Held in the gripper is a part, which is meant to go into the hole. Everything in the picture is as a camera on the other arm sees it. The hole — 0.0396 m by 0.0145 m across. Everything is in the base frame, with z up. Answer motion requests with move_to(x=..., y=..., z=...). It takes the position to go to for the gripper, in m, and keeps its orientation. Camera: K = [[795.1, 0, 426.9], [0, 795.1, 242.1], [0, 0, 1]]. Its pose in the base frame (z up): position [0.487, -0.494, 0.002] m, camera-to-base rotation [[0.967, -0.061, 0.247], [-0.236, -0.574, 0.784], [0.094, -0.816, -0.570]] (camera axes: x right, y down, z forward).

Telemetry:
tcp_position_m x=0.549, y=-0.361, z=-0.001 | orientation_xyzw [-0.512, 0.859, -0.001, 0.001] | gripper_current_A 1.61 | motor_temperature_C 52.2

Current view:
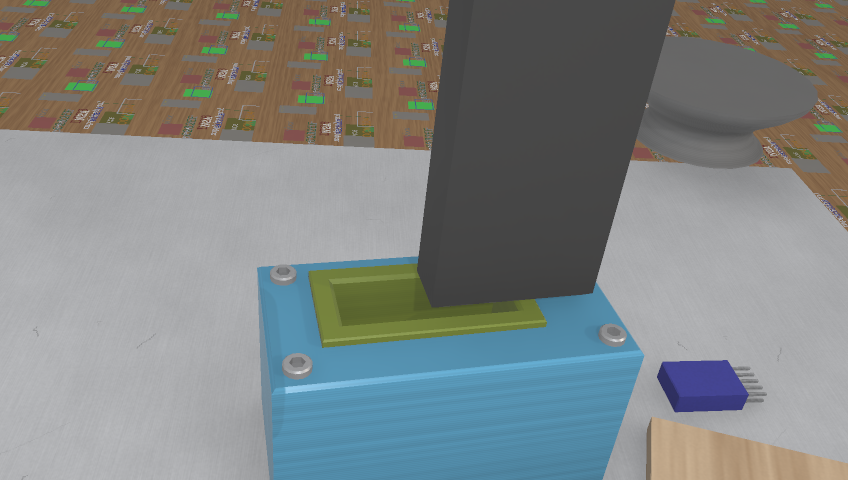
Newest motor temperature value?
52.2 C
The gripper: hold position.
move_to(x=0.549, y=-0.361, z=-0.001)
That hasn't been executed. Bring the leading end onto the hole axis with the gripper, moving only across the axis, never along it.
move_to(x=0.530, y=-0.361, z=-0.001)
